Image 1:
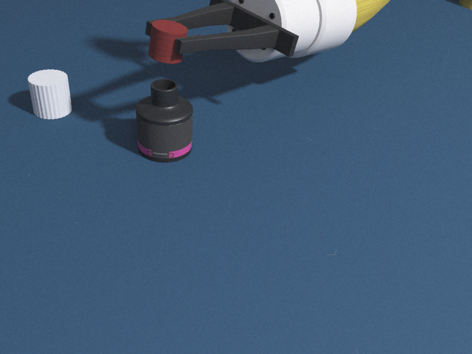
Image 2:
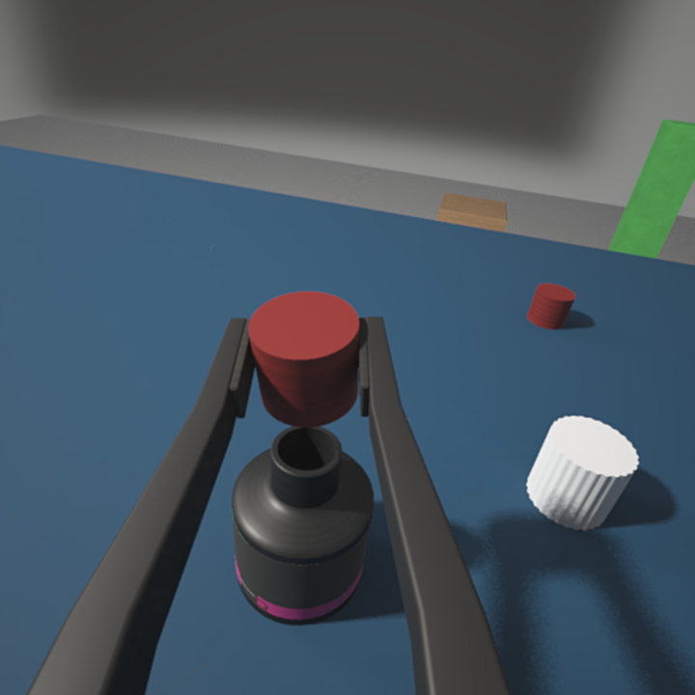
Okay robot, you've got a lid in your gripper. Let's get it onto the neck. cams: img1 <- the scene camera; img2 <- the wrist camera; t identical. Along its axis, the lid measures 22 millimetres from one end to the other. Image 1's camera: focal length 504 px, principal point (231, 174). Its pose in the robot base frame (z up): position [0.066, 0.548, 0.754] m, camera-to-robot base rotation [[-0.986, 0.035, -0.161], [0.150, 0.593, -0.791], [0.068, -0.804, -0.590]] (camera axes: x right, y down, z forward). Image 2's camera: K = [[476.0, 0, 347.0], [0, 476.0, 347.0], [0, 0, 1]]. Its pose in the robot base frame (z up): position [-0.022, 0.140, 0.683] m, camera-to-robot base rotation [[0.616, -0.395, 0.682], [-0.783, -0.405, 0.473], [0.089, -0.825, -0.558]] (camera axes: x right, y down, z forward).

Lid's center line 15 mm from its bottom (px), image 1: (168, 36)
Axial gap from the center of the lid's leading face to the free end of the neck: 22.2 mm
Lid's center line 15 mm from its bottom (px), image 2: (306, 346)
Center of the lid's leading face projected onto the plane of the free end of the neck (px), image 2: (306, 451)
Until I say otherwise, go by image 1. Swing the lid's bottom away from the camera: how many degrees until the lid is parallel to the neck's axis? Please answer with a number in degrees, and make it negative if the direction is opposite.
0
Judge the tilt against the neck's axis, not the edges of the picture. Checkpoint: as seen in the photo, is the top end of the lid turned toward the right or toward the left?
right
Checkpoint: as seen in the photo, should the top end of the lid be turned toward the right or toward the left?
left
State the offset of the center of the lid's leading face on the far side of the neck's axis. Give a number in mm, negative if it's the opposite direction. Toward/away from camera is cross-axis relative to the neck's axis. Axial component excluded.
0.7
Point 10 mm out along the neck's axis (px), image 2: (308, 422)
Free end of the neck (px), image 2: (306, 448)
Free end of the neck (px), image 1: (164, 84)
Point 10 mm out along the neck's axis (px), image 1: (164, 72)
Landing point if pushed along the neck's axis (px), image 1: (165, 84)
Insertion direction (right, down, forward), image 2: [-0.09, 0.82, 0.56]
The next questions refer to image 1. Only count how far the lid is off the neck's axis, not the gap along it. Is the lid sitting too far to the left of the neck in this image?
No
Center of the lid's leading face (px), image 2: (310, 390)
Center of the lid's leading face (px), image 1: (165, 56)
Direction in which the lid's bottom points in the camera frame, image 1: [-0.22, 0.80, 0.56]
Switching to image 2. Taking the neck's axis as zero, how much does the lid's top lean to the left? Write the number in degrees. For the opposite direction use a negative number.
6
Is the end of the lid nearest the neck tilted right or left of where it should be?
right
